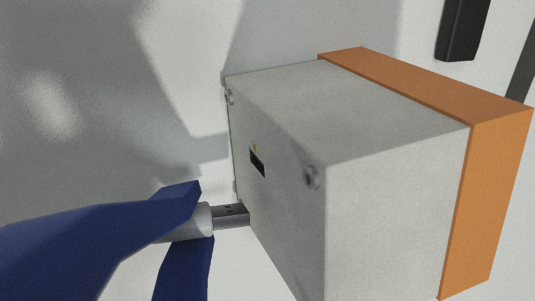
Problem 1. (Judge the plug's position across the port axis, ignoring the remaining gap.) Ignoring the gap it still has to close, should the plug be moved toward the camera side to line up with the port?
Yes
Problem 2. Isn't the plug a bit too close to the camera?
No
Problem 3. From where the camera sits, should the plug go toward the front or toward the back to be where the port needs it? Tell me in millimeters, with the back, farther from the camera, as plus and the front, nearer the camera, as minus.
-10 mm
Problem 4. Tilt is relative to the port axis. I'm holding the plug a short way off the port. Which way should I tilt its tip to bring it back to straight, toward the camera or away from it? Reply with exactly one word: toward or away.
away
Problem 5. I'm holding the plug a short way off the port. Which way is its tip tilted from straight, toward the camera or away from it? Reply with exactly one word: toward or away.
toward
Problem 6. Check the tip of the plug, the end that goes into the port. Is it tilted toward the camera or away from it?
Toward the camera
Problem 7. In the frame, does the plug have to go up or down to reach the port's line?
It has to go up in the frame.
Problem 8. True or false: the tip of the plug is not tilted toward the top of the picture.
True
